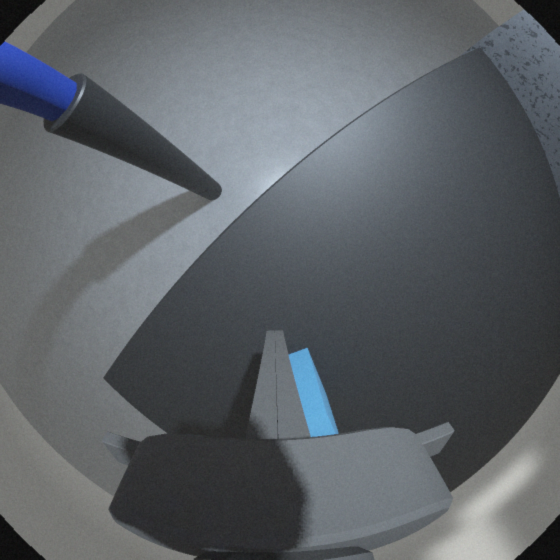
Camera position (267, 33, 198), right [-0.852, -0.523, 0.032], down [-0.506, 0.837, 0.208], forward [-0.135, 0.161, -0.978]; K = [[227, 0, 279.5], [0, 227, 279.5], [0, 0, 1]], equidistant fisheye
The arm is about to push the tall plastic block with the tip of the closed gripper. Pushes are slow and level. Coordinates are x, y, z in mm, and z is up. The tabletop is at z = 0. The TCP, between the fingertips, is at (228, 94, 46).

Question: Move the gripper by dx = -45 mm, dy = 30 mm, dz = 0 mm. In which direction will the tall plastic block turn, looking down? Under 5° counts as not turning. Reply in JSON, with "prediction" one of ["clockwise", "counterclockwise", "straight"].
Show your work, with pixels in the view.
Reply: The push goes from (274, 332) to (302, 383).
In the view, it goes mostly down.
The center of mass is at (314, 404).
The push's line passes through the center of mass.
Pushing down, through the center of mass, slides it with almost no turn.
Answer: {"prediction": "straight"}
